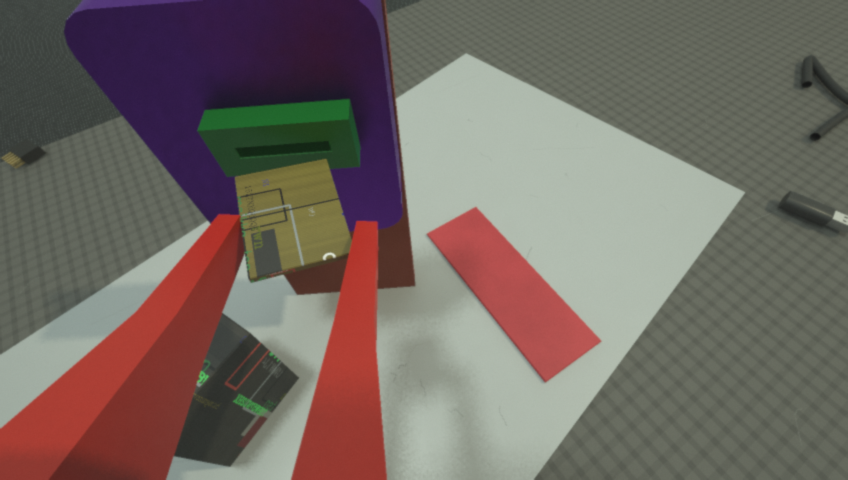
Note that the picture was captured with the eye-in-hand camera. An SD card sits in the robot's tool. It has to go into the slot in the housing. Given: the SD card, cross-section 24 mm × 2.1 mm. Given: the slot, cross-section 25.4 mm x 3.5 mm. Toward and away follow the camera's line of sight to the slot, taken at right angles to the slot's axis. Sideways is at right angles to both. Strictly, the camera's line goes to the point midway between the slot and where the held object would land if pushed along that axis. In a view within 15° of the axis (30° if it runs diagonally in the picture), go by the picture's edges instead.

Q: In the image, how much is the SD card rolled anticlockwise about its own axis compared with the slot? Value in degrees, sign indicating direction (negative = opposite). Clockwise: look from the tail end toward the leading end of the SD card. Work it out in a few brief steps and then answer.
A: Across its leading end, its midline runs from (236, 179) to (326, 161)
Matched to the slot, that would run from (237, 182) to (325, 158)
So it's rolled about 6° clockwise
=> -6

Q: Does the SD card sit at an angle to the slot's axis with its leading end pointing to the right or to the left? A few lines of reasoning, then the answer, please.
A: Leading end at (282, 169)
30 mm back along its center line: (302, 260)
If it were straight, that would be at (265, 265)
The difference has a component of 35.0 px to the right
At about 4.58 px/mm, that's 35.0 / 4.58 = 7.6 mm
Its tail end leans asin(7.6 / 30) = 15° that way, so its leading end points to the left
=> Left

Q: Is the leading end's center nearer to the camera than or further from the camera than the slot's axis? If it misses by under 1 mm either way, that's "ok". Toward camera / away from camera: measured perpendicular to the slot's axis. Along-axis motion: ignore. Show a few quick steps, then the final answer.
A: Leading end at (282, 169), slot at (283, 149)
Gap along the axis ≈ 6.2 mm
Pushed straight in, it lands at (285, 153)
Its miss has a component of 3.3 px further from the camera
Scale that way ≈ 2.59 px/mm
Offset = 3.3 / 2.59 = 1.3 mm
=> Further

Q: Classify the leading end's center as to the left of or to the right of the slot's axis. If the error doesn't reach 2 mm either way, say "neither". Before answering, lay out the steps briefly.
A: Leading end at (282, 169), slot at (283, 149)
Gap along the axis ≈ 6.2 mm
Pushed straight in, it lands at (285, 153)
Its miss has a component of 2.2 px to the right
Scale that way ≈ 3.86 px/mm
Offset = 2.2 / 3.86 = 0.6 mm
=> neither

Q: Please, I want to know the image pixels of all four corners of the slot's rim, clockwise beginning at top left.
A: (235, 148), (328, 141), (331, 151), (240, 158)

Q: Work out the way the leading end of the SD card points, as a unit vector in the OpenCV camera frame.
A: [-0.33, -0.79, 0.52]

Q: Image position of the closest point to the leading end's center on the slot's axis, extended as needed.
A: (280, 166)
